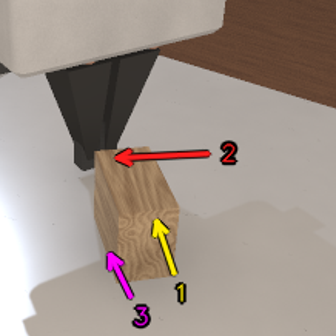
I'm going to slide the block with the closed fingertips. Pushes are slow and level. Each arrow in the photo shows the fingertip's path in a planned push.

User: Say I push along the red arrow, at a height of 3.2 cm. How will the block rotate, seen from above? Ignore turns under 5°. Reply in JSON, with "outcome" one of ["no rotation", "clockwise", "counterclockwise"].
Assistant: {"outcome": "counterclockwise"}
